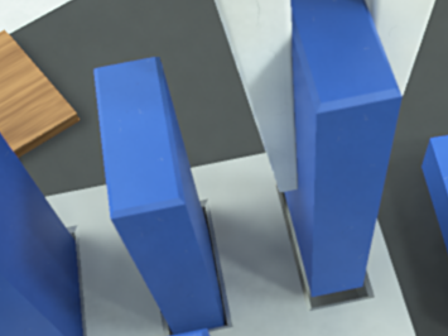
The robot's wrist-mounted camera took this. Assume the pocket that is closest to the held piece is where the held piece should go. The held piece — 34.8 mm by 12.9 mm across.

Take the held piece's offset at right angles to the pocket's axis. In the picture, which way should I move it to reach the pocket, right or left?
right
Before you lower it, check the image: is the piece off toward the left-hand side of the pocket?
Yes
